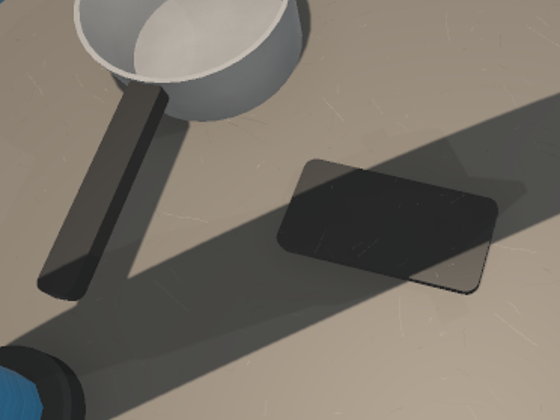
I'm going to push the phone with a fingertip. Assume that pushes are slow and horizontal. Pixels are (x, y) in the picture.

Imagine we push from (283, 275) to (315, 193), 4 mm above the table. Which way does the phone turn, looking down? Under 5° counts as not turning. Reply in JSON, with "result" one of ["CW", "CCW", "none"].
{"result": "CW"}
